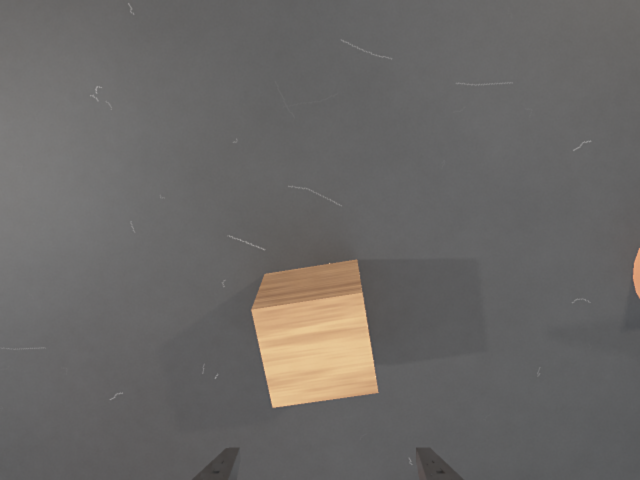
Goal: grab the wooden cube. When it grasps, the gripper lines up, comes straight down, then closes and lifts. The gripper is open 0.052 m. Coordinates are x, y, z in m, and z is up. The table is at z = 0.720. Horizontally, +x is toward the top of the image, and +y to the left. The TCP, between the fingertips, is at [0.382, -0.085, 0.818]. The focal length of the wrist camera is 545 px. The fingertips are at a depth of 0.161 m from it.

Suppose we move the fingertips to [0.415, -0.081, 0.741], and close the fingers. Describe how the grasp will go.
It slips out as the fingers close.

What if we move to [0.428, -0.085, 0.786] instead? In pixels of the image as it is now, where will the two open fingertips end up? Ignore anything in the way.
[250, 272] and [407, 271]

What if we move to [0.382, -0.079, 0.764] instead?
[245, 365] and [377, 365]

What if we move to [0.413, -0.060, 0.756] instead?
[197, 285] and [329, 284]

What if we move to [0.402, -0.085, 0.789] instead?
[252, 349] and [405, 348]

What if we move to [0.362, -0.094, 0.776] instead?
[281, 428] and [418, 427]

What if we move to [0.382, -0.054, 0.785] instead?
[167, 393] and [312, 392]
